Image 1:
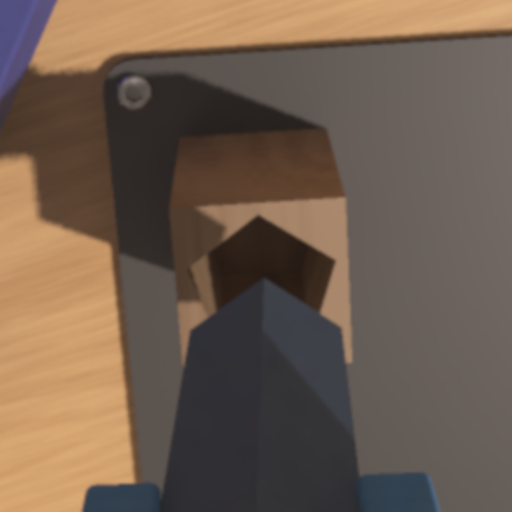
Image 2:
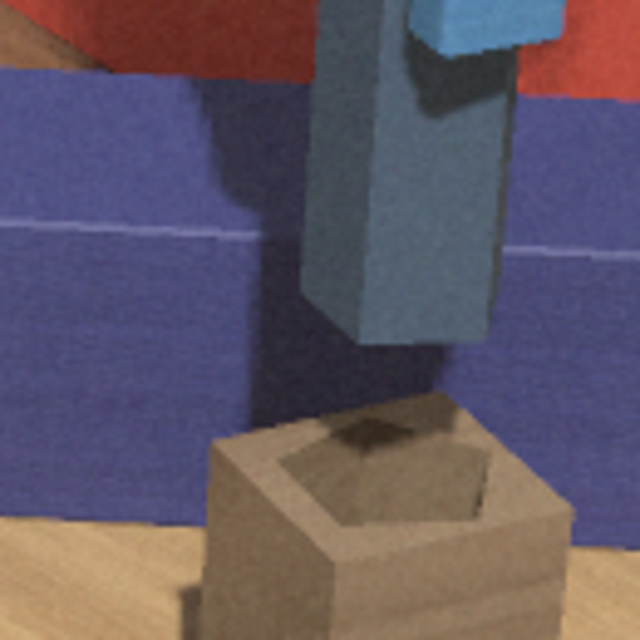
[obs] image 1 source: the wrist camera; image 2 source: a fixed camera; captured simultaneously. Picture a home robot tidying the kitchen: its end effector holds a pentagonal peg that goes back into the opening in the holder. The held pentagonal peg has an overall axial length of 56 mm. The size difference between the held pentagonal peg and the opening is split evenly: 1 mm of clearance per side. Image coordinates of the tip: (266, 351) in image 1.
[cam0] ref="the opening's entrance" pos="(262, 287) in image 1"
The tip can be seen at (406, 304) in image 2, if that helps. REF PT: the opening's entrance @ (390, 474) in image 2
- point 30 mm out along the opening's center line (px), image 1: (269, 396)
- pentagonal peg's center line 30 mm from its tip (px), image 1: (263, 490)
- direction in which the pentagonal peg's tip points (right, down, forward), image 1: [0.03, -0.25, 0.97]
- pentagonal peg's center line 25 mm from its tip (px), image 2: (424, 66)
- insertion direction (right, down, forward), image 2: [-0.05, 0.84, 0.54]
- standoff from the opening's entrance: 19.2 mm
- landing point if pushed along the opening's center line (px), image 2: (391, 474)
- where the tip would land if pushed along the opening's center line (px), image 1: (262, 286)
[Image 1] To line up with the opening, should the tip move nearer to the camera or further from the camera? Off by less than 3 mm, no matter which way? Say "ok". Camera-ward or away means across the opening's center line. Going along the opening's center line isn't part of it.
ok
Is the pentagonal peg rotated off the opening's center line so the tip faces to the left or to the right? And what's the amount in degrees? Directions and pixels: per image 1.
right, 2 deg
